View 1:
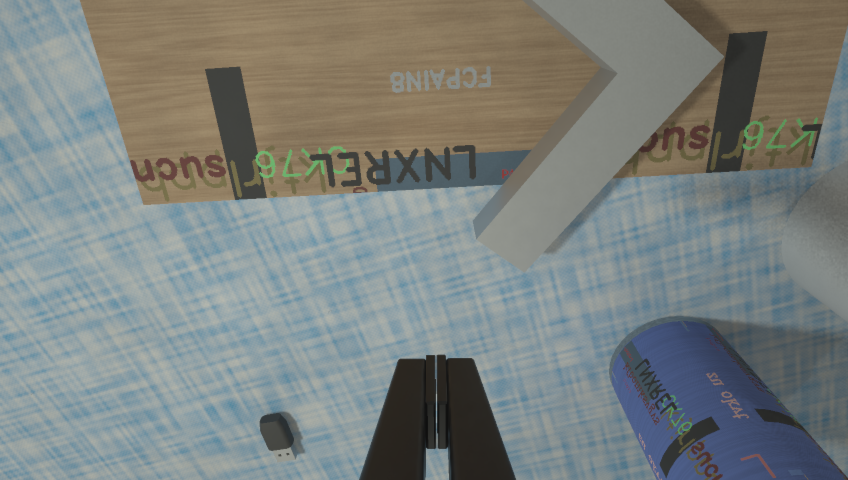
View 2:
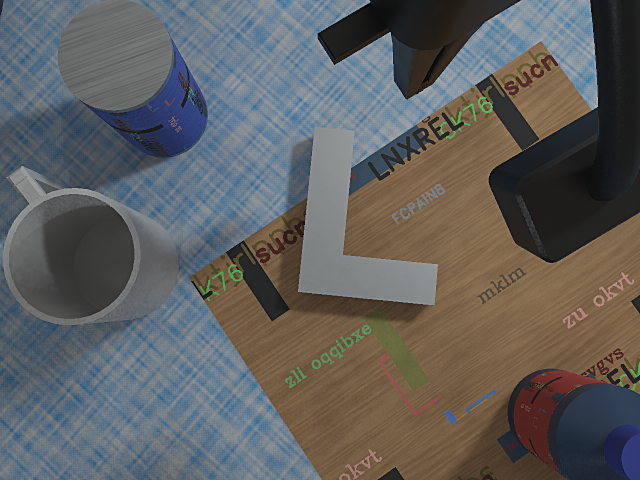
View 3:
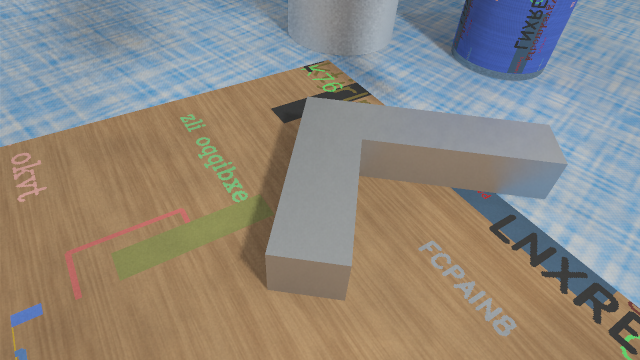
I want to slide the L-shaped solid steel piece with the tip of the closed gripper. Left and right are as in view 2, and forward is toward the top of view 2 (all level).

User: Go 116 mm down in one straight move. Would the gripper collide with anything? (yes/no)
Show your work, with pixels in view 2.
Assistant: Path of the gripper's tip: [413, 82] to [389, 136]
Height above the table: 139 mm to 24 mm
Nothing is in the way.
Answer: no
